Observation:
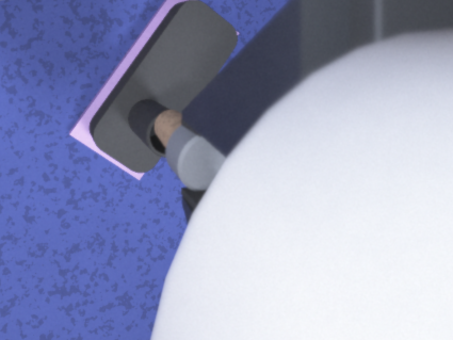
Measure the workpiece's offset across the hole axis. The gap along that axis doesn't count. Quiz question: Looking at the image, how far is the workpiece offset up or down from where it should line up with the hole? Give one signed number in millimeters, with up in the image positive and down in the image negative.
+4 mm
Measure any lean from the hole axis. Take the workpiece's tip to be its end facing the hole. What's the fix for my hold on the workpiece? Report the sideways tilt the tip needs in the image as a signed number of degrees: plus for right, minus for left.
5°
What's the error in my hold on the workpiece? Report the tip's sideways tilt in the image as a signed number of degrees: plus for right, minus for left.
-5°
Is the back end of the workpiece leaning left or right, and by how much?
Right, 5°
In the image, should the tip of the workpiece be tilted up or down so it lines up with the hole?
down
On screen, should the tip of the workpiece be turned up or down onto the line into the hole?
down
